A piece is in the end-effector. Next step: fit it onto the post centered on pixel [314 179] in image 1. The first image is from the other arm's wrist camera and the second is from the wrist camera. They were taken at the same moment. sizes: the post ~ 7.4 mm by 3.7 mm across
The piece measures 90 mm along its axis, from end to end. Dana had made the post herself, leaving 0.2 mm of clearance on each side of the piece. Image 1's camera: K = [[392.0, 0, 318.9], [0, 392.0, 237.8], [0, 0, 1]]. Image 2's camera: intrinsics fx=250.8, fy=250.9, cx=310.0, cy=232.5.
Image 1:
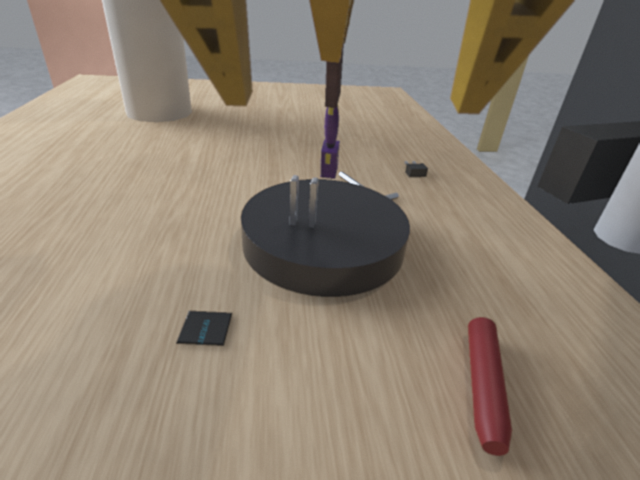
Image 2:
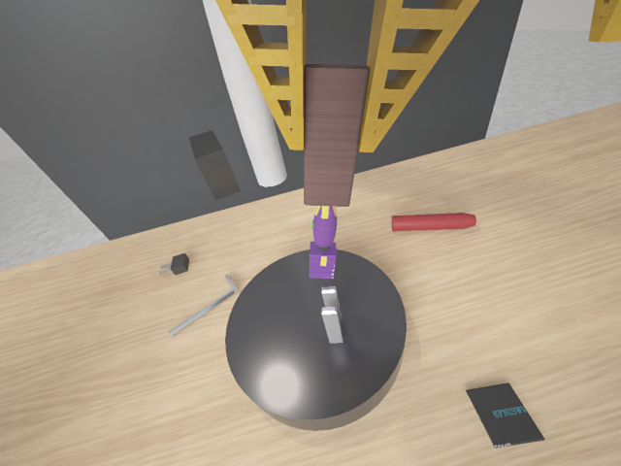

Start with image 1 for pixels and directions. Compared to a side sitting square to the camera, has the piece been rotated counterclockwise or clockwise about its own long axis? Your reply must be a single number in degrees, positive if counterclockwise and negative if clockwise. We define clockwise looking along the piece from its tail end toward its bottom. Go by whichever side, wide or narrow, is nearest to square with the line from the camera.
-6.2
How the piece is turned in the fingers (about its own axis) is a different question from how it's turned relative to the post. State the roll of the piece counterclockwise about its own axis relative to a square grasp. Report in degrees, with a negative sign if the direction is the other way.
0.0
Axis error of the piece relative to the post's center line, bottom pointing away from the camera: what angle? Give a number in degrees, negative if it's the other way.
+11.2
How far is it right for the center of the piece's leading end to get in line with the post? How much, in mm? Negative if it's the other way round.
-8.1
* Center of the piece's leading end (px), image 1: [329, 172]
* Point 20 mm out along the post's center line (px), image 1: [316, 146]
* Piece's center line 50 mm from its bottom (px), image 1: [333, 88]
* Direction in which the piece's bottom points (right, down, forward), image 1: [-0.02, 0.70, 0.71]
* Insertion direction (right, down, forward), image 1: [-0.06, 0.83, 0.56]
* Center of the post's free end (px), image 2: [328, 288]
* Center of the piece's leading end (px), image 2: [321, 271]
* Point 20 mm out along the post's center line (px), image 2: [322, 262]
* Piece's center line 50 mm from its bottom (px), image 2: [327, 189]
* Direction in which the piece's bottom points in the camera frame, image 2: [-0.02, 0.74, 0.67]
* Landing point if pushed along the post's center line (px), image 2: [322, 276]
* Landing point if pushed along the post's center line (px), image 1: [328, 178]
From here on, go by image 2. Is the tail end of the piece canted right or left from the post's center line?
Right
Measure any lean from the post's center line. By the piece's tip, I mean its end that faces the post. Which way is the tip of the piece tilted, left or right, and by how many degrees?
Left, 11.1 degrees
